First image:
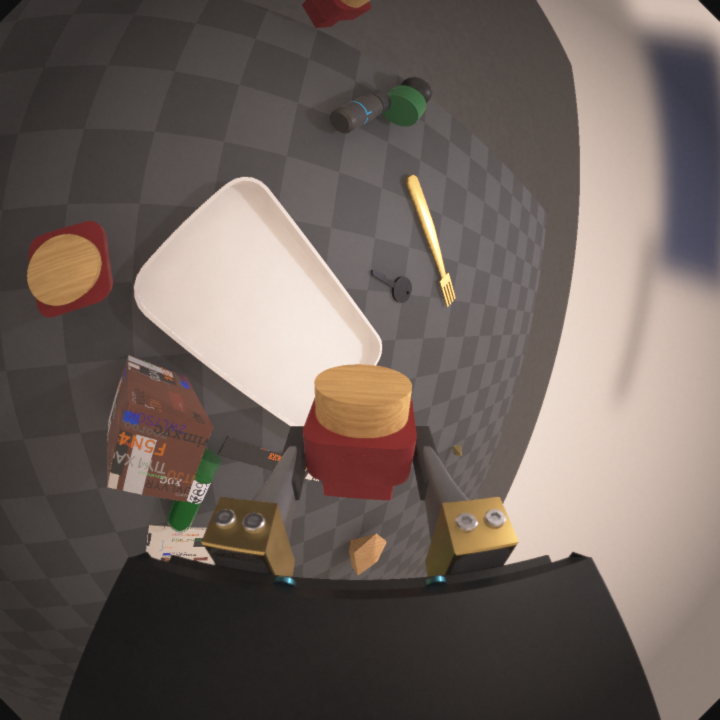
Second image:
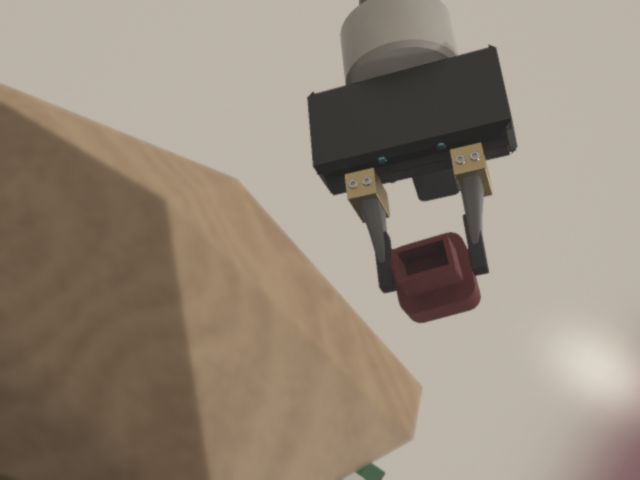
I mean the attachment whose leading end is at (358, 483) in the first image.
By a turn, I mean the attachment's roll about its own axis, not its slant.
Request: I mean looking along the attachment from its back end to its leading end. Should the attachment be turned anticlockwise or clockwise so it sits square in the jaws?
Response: anticlockwise
